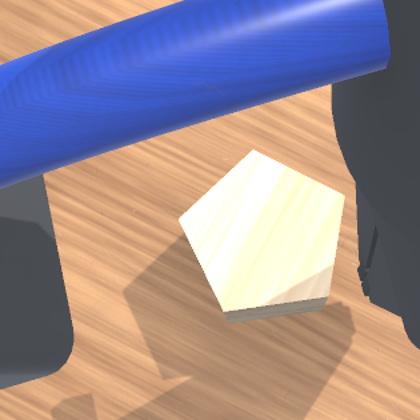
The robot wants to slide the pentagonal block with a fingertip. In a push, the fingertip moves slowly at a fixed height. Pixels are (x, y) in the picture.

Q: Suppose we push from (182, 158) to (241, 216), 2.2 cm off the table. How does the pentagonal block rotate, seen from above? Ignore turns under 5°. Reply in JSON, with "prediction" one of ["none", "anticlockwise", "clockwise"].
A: {"prediction": "none"}
